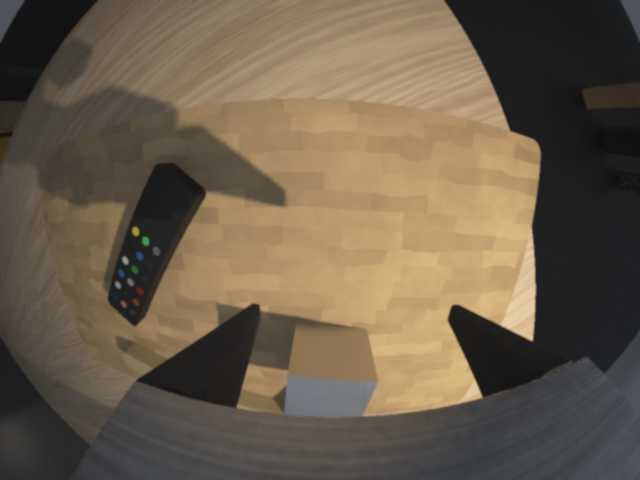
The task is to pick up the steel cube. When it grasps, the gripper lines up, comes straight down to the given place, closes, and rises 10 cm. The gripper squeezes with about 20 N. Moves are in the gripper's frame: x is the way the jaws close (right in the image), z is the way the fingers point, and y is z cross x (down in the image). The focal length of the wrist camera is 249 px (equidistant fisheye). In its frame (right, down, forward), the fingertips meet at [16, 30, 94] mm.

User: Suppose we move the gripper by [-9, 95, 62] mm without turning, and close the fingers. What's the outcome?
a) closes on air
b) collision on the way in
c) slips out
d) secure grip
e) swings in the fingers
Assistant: d
